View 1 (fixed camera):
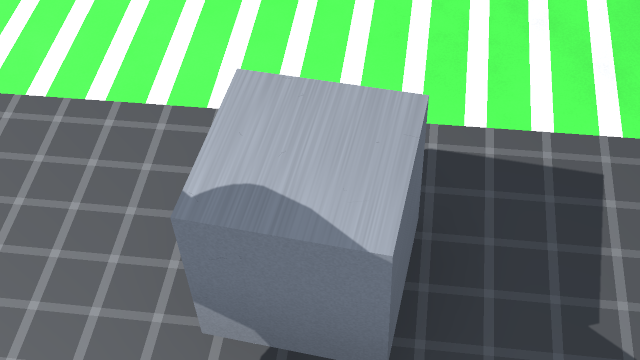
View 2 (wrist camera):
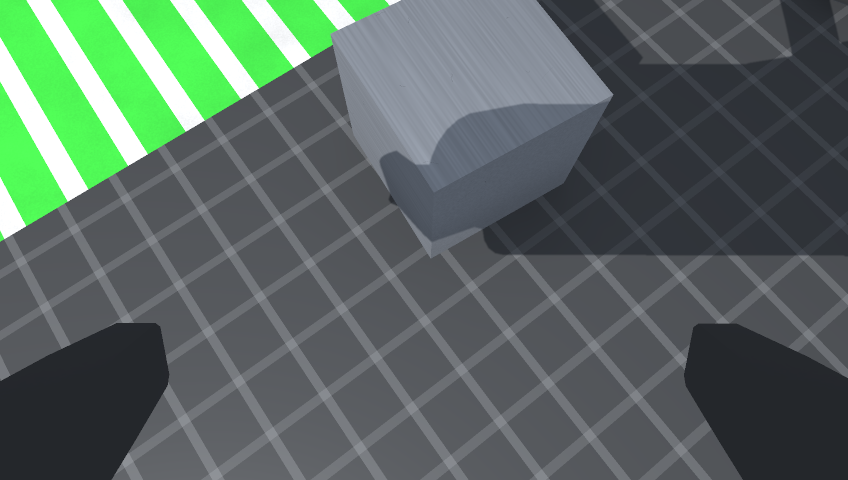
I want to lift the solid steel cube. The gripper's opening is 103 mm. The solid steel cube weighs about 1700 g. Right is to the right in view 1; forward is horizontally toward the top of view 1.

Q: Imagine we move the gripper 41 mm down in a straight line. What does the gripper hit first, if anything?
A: Nothing
